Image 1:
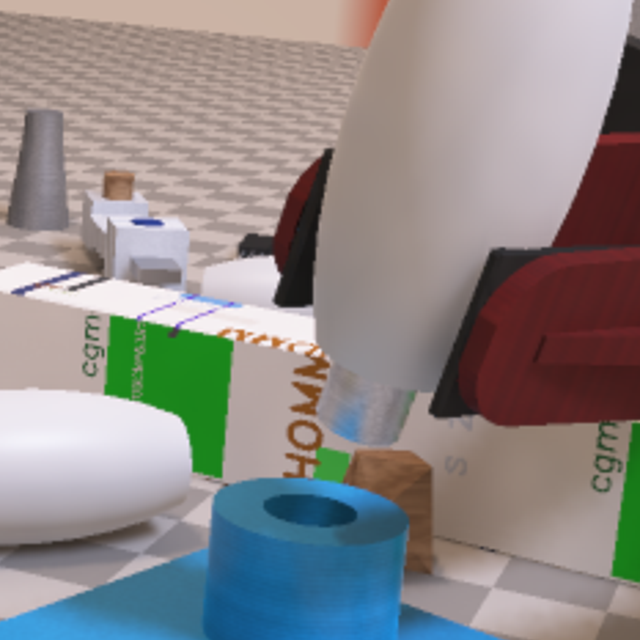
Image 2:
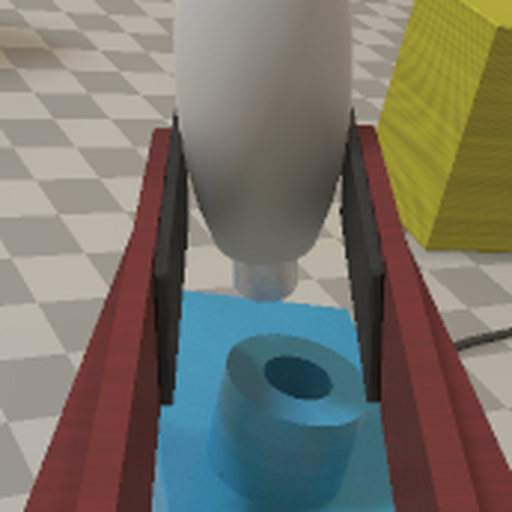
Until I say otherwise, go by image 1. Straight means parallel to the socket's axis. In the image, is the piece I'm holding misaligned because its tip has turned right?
No
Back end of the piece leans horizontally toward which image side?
Right
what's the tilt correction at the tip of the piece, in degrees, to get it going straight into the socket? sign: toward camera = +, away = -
+7°
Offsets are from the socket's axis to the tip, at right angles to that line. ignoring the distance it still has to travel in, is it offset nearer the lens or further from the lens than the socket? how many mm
nearer the lens, 7.6 mm
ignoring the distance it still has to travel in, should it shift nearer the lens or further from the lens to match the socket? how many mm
further from the lens, 7.6 mm
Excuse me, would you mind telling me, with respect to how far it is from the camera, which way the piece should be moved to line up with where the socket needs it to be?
Farther from the camera
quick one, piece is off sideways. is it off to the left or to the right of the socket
to the right
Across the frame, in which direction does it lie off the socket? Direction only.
right
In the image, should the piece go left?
Yes
